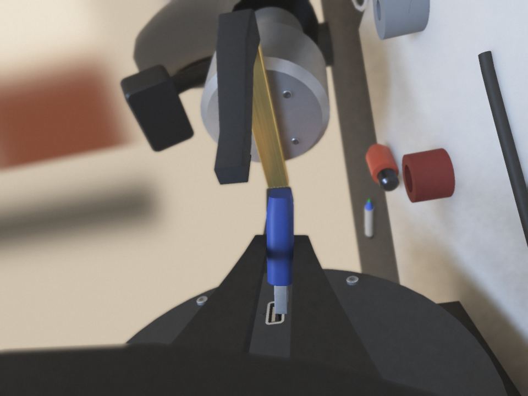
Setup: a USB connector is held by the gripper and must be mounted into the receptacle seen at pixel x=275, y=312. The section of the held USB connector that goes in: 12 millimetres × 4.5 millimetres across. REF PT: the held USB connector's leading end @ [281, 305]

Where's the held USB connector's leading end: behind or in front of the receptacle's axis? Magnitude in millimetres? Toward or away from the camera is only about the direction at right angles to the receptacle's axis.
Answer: 13 mm in front

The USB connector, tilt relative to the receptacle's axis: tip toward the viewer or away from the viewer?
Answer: Toward

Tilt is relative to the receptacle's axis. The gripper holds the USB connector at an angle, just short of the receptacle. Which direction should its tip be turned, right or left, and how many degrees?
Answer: Right, 11 degrees

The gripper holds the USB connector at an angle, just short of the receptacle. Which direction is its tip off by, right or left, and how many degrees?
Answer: Left, 11 degrees

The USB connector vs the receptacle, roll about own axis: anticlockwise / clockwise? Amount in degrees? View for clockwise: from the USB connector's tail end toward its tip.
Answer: 0°

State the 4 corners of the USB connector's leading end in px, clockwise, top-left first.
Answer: [276, 297], [288, 297], [287, 314], [274, 314]

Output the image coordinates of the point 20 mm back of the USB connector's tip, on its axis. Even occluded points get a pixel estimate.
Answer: [281, 254]

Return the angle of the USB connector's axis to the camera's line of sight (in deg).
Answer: 61

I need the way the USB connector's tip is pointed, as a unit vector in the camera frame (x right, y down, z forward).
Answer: [0.02, 0.97, 0.23]

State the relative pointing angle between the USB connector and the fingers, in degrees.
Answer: 90

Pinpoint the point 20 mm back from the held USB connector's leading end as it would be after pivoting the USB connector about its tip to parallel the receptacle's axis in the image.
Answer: [270, 257]

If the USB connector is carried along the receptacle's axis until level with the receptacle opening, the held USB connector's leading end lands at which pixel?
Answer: [287, 330]
